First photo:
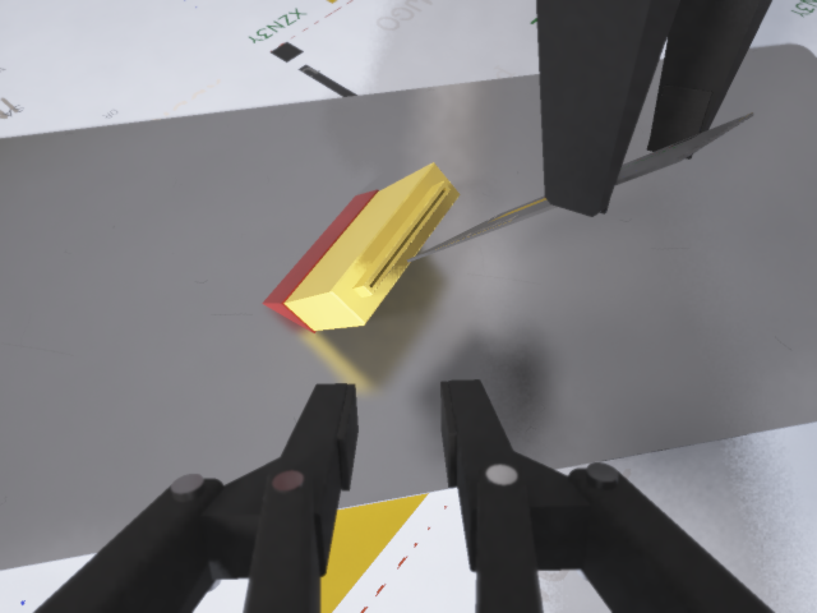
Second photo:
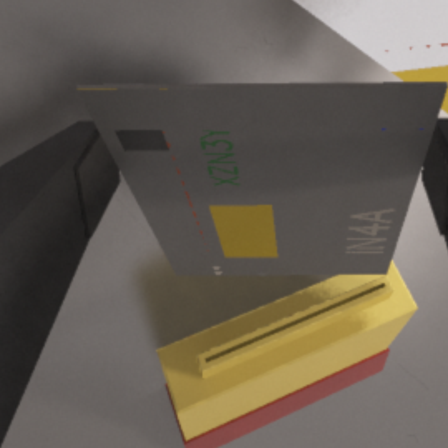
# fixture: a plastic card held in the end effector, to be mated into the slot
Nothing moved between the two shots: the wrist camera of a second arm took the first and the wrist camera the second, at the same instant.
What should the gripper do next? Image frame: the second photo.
Tilt the plastic card's tail end 5° right and 4° farther from the camera, pivoting on its leading end. Twist it 24° counterclockwise, as seen from its tail end. Move the plastic card 7.6 mm right and 4.8 mm closer to the camera. Then push it straight in.
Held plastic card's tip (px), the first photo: (458, 235)
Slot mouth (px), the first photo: (410, 234)
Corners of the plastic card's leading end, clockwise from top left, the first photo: (409, 258), (499, 214), (500, 216), (410, 261)
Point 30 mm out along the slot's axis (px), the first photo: (461, 216)
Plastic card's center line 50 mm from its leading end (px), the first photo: (582, 187)
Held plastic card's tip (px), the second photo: (281, 273)
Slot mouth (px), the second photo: (299, 320)
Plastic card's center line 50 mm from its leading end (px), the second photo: (272, 190)
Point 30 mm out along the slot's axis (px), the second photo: (311, 283)
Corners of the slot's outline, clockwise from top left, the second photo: (208, 356), (381, 283), (383, 287), (210, 361)
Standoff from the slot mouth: 18.2 mm
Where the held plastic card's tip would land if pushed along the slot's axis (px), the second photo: (276, 296)
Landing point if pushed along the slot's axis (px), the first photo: (428, 245)
